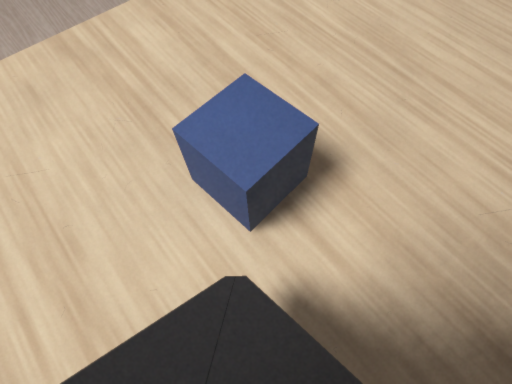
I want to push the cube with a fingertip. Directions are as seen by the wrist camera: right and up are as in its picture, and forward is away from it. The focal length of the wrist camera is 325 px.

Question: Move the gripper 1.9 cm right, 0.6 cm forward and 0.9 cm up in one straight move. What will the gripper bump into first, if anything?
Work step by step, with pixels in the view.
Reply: Path of the gripper's tip: (236, 292) to (284, 265)
Height above the table: 3.7 cm to 3.6 cm
Nothing is in the way.
Answer: Nothing
